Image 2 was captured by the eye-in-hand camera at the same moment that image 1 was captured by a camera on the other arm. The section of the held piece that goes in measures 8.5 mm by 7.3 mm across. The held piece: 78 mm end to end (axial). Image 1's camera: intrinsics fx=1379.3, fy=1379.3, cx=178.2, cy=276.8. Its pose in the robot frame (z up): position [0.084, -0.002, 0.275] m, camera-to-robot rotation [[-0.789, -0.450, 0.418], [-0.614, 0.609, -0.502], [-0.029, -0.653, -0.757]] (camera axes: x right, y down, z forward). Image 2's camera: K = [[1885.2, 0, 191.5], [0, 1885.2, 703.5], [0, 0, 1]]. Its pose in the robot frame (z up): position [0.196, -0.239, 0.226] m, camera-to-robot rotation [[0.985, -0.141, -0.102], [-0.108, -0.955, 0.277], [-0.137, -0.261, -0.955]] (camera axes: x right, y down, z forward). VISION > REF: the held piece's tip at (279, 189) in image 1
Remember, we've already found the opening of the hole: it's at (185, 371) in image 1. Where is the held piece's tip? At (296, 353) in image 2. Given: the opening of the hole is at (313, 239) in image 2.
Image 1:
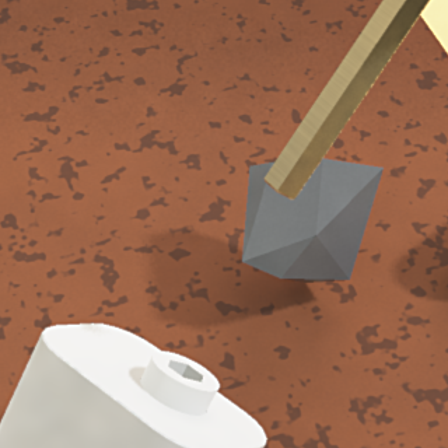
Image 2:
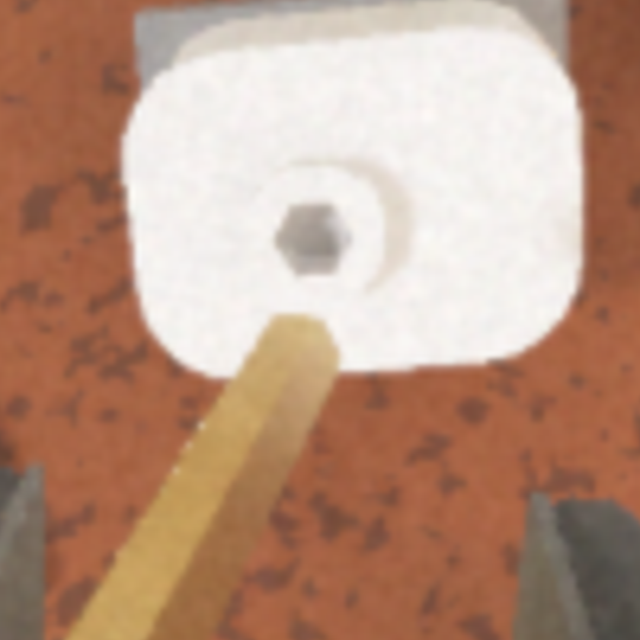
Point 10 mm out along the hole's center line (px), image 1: (206, 330)
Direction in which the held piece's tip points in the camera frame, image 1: [-0.53, 0.79, 0.31]
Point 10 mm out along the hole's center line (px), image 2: (310, 259)
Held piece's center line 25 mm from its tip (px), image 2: (242, 450)
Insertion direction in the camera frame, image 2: [0.09, -0.43, 0.90]
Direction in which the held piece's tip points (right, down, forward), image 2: [0.21, -0.46, 0.86]
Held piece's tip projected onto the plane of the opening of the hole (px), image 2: (313, 248)
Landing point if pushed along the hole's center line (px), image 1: (188, 370)
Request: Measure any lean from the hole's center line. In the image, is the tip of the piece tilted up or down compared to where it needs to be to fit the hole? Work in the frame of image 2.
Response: up
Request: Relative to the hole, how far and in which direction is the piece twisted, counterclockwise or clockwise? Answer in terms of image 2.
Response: It's twisted 8° clockwise.
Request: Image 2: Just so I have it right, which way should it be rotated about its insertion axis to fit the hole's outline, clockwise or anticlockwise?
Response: Anticlockwise
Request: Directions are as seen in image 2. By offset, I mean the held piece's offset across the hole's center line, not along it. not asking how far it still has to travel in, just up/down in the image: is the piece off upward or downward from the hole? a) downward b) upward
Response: a
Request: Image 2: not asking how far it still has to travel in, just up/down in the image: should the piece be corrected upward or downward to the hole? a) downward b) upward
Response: b
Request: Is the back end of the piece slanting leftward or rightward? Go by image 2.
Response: It slants leftward.
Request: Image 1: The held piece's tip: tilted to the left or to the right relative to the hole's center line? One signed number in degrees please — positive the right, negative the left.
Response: -7
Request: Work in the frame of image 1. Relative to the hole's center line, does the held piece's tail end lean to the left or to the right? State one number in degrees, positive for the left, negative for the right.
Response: -7
